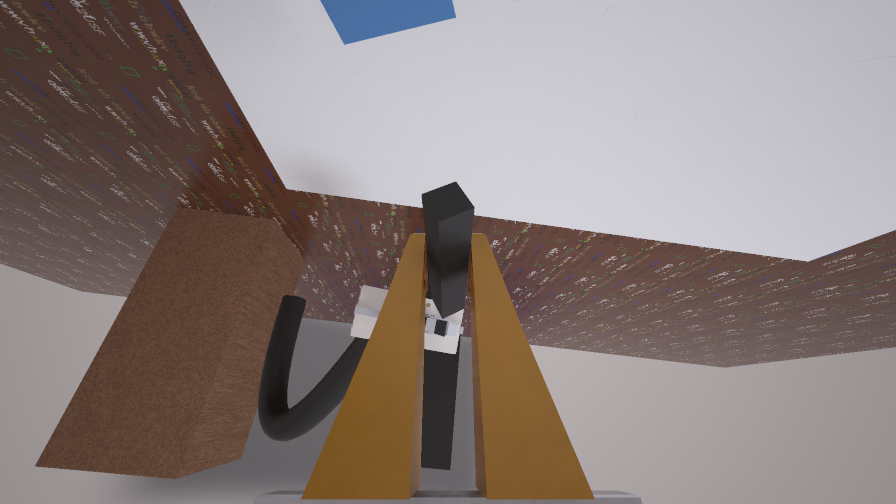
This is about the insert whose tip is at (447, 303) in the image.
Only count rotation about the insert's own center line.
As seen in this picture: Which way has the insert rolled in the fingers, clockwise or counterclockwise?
counterclockwise
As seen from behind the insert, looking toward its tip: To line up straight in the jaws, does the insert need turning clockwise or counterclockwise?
clockwise
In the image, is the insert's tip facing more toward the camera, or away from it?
away
